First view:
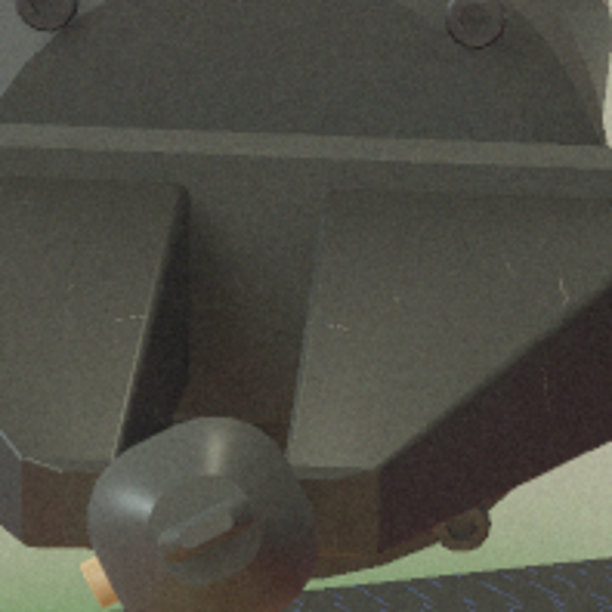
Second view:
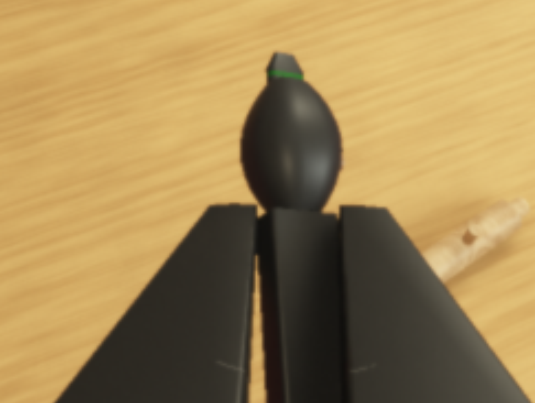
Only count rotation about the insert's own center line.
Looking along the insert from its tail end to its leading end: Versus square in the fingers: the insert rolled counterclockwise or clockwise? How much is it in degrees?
28 degrees clockwise
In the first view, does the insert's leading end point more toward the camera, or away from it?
Toward
